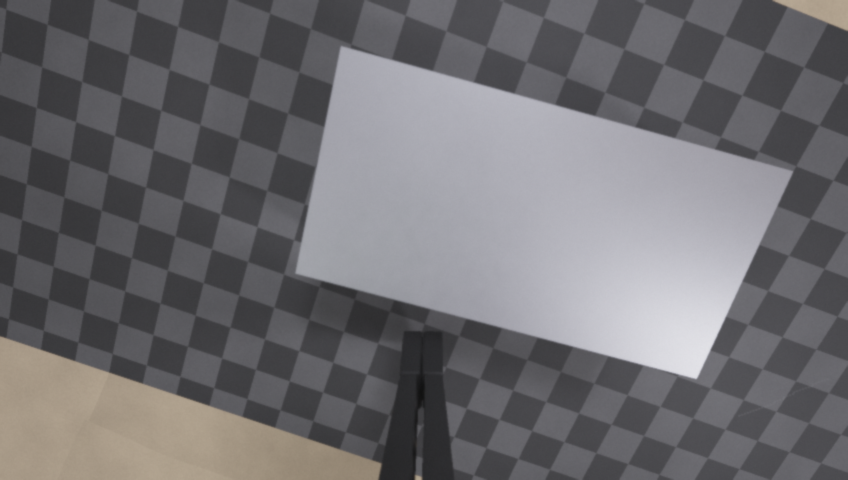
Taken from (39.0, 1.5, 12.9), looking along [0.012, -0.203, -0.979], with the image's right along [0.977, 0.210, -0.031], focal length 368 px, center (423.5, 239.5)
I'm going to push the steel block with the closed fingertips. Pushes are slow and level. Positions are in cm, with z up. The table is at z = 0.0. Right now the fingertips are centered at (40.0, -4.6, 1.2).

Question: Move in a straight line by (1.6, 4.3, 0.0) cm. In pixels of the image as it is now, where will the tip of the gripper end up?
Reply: (499, 238)

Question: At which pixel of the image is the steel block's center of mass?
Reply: (516, 214)

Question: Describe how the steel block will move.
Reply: It slides along with almost no turn.

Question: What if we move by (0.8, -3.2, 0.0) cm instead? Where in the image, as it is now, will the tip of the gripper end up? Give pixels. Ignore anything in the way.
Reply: (427, 432)

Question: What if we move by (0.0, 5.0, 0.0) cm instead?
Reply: (456, 208)

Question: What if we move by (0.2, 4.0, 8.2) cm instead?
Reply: (499, 399)

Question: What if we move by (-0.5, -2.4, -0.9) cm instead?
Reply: (397, 390)

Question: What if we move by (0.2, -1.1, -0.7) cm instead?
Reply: (422, 367)
